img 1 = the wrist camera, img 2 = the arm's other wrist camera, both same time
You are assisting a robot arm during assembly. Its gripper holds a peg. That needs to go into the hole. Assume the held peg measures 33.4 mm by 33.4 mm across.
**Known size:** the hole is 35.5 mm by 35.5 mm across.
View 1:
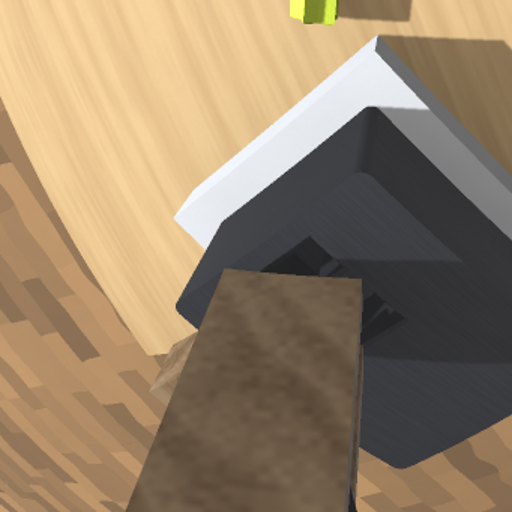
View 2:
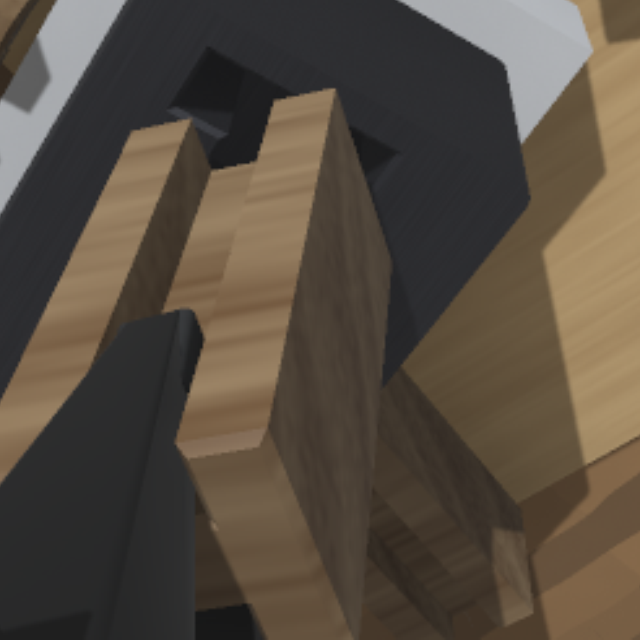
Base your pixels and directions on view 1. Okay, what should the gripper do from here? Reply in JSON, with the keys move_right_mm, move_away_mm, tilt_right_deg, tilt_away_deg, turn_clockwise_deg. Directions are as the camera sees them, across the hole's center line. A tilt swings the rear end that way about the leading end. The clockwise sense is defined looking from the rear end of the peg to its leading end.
{"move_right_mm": 3.1, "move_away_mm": 3.6, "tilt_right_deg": -1, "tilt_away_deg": -3, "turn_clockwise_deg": -43}
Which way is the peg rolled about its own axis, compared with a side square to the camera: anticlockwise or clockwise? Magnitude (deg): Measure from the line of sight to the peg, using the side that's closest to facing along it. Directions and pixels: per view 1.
Anticlockwise, 12°
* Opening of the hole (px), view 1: (310, 313)
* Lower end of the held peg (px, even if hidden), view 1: (297, 320)
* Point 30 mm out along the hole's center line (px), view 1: (294, 390)
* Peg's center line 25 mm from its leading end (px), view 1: (282, 390)
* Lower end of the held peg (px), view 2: (266, 193)
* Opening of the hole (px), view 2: (251, 184)
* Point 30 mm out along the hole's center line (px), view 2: (228, 292)
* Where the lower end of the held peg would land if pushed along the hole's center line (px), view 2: (270, 167)
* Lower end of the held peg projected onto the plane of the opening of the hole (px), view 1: (301, 301)
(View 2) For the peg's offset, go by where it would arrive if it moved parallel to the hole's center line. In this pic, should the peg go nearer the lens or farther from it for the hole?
Farther
